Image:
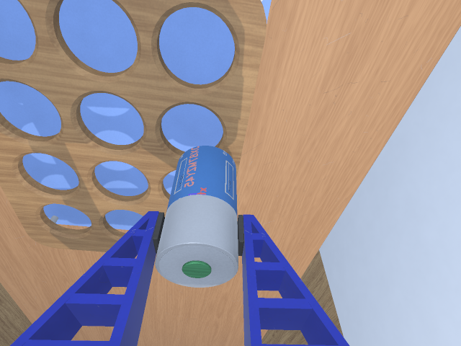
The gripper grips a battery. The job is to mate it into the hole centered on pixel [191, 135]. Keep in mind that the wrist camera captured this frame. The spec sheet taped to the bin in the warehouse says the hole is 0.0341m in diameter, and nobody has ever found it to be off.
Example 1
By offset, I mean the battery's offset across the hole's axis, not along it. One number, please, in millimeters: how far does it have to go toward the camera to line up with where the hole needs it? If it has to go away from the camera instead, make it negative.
+17.6 mm

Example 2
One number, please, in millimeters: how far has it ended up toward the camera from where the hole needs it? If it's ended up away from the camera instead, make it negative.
-17.6 mm

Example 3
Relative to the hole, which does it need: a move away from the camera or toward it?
toward

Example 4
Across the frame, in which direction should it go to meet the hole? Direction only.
left
